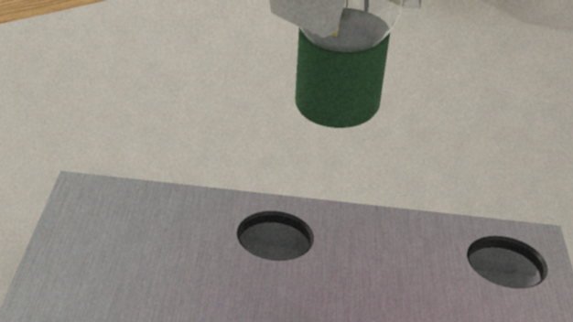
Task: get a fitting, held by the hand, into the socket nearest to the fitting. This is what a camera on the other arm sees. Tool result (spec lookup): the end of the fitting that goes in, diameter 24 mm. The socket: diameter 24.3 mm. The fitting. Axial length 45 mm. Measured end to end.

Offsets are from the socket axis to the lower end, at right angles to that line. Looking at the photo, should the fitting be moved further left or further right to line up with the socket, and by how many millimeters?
Further left, 13.1 mm
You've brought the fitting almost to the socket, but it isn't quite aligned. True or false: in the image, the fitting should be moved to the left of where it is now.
True
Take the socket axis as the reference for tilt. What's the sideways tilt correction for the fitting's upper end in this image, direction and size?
Right, 3°
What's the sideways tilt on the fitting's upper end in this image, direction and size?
Left, 3°
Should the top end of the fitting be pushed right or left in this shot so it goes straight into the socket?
Right.
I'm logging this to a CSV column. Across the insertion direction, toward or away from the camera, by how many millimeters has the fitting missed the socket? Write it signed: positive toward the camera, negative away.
8.3
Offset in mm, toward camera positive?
8.3 mm
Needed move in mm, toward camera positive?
-8.3 mm
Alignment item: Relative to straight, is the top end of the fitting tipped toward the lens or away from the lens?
The top end is tipped 4° toward the lens.
